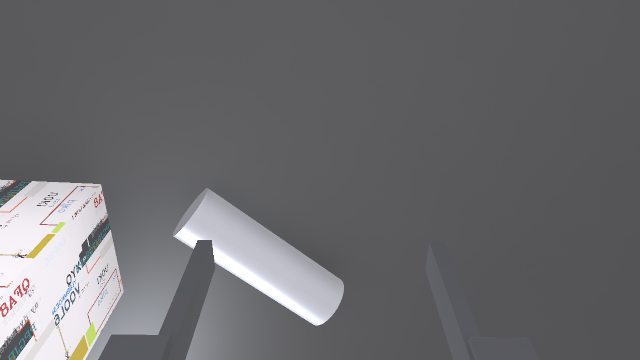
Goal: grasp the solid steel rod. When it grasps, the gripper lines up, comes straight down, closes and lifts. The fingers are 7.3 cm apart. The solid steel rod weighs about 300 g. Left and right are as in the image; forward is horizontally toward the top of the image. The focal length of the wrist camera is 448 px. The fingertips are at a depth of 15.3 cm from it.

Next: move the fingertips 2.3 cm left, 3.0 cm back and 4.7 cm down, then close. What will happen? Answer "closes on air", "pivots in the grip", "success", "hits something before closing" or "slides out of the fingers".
success

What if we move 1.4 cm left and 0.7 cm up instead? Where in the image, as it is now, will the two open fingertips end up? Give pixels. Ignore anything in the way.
[166, 266] and [388, 268]
